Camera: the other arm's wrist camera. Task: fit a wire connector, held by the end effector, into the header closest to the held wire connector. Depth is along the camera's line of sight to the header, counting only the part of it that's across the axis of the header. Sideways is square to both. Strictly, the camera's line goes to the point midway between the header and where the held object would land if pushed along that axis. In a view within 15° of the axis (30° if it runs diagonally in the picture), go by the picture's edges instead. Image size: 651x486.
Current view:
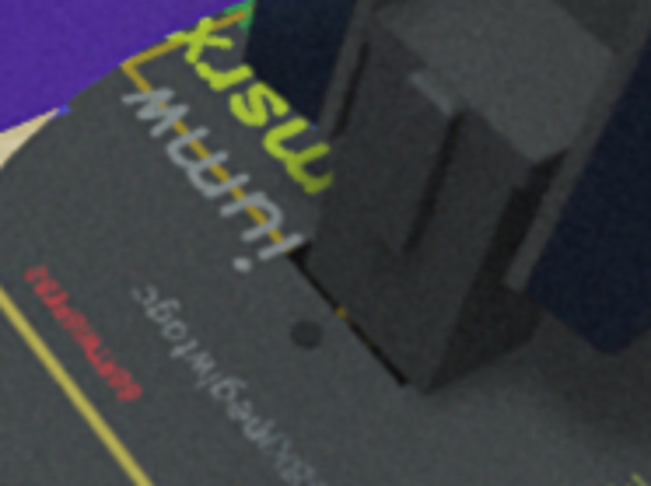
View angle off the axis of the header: 41°
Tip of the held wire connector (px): (414, 307)
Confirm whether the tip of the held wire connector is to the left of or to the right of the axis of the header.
Right
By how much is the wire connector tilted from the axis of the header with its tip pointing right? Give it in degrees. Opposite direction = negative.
3
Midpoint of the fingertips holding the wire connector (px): (440, 194)
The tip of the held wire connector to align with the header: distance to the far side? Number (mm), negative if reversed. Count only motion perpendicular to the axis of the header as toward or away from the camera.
1.0
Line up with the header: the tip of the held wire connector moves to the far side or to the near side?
Far side
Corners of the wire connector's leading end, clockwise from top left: (303, 271), (407, 220), (529, 344), (422, 399)
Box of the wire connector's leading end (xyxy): [303, 220, 529, 399]
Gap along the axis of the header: 0.6 mm
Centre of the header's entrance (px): (394, 292)
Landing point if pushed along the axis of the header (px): (412, 312)
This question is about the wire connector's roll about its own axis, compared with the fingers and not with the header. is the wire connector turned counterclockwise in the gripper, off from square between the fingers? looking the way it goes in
no
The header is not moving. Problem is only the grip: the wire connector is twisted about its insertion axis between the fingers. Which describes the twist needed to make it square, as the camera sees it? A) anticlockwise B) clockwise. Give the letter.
A
